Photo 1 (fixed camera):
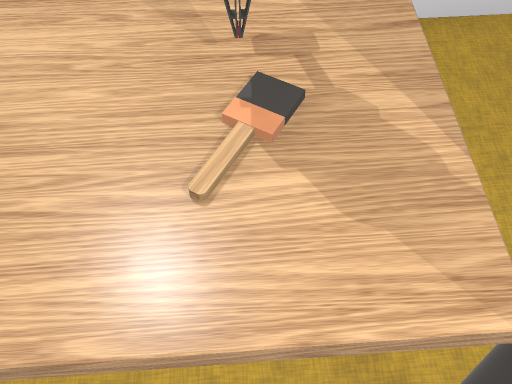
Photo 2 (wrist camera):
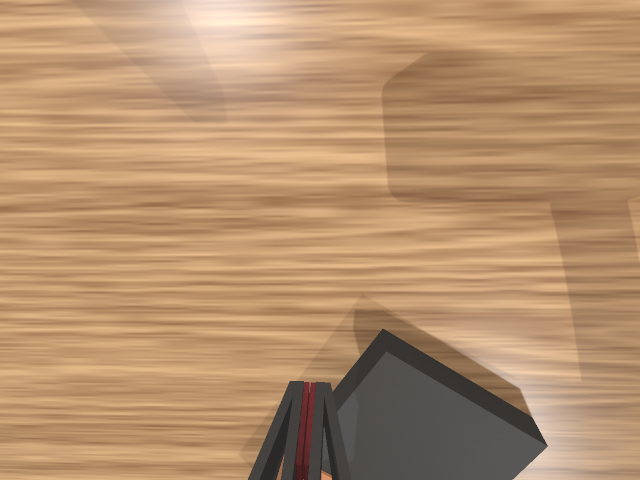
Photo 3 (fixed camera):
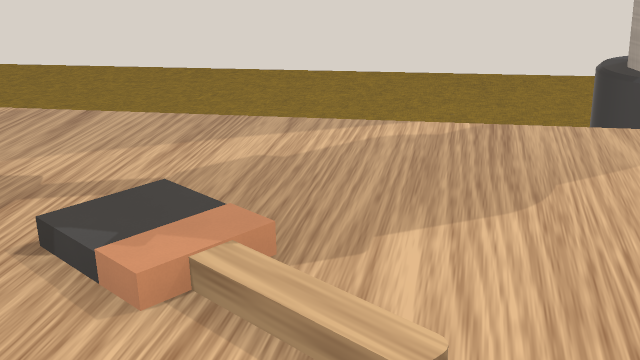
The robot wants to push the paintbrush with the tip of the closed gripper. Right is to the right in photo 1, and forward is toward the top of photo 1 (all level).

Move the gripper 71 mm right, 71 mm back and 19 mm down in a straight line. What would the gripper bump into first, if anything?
Nothing
